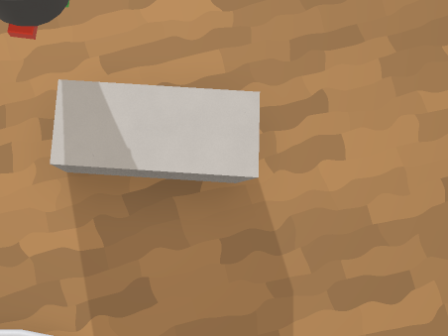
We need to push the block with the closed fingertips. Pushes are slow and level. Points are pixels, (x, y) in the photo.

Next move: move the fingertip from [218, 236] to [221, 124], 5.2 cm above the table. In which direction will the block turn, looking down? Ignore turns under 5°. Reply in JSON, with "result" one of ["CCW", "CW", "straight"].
{"result": "CCW"}
